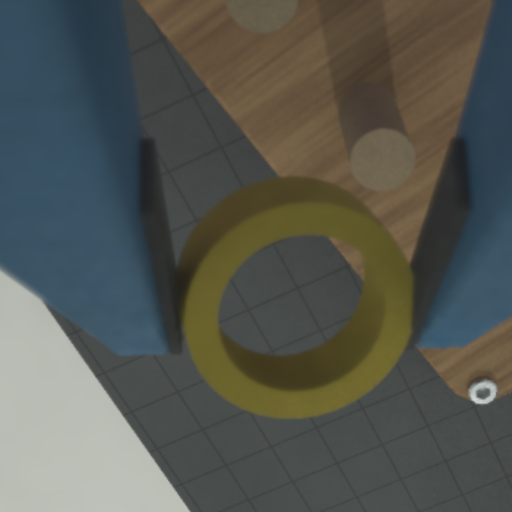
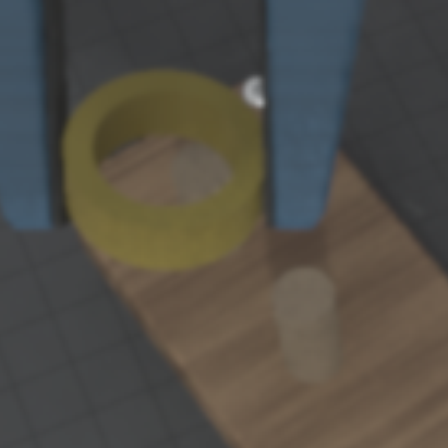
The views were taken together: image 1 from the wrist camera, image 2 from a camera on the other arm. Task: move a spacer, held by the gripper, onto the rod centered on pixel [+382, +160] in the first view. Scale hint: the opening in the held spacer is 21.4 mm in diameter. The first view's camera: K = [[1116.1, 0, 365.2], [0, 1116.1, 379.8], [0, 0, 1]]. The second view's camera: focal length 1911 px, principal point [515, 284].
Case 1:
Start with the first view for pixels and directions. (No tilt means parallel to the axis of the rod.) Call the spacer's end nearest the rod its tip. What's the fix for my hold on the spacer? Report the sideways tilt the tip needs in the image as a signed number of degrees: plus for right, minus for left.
10°
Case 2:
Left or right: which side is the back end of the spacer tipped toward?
Right
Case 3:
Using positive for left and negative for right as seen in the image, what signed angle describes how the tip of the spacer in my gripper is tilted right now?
10°
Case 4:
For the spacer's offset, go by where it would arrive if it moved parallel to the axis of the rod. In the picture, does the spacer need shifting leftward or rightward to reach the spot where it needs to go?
It needs shifting rightward.
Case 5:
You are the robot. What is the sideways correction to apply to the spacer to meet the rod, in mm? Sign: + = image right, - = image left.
+17 mm
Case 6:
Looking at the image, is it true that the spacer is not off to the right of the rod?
Yes
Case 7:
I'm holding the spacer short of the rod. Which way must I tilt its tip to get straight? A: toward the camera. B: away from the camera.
A
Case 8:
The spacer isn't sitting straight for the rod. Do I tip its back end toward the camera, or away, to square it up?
Away
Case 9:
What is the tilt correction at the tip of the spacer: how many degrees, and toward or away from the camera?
3° toward the camera
